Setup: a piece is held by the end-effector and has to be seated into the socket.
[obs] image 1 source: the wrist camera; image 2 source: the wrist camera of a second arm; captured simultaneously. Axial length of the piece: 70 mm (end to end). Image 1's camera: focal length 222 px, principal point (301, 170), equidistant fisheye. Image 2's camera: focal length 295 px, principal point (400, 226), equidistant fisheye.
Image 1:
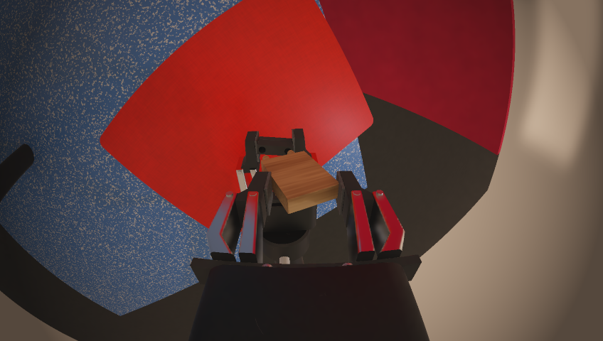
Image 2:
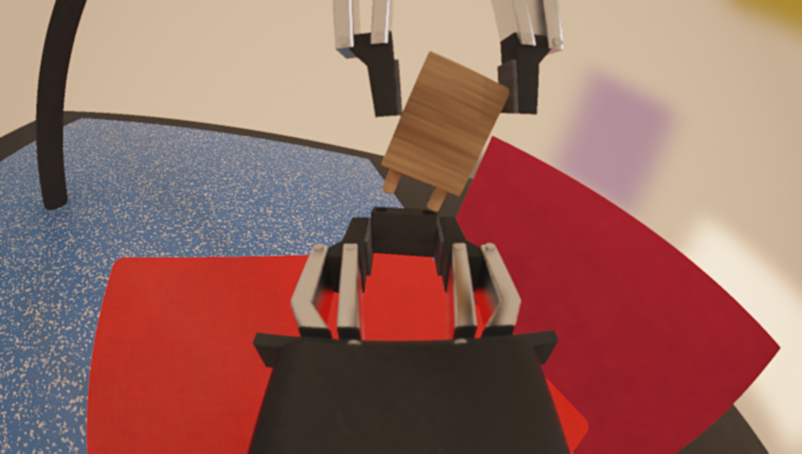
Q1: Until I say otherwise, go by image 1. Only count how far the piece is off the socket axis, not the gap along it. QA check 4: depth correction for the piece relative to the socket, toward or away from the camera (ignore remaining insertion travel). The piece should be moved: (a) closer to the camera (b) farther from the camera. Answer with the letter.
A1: a
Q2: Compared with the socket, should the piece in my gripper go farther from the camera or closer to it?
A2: It should go closer to the camera.
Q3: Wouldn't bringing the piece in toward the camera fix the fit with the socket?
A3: Yes
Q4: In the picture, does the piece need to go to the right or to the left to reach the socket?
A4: It needs to go to the left.
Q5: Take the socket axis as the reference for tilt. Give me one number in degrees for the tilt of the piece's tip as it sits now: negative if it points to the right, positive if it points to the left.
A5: +22°
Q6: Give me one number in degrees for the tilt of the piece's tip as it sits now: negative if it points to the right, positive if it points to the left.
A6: +22°
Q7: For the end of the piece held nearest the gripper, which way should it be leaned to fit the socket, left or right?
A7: left
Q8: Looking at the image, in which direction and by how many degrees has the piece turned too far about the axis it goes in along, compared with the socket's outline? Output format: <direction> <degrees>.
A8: counterclockwise 7
